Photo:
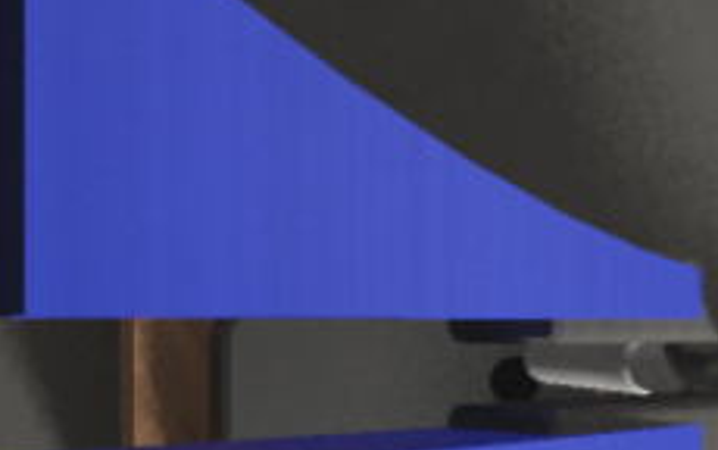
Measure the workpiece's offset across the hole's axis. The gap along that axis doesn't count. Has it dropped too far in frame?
No
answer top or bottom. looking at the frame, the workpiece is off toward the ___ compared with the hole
top
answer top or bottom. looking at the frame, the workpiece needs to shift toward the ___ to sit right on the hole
bottom
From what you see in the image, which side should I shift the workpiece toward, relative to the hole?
The right
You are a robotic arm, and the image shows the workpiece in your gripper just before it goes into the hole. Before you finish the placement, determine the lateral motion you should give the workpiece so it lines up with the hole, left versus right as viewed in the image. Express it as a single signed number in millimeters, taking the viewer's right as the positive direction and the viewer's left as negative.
+1 mm
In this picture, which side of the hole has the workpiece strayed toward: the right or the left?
It has strayed toward the left.
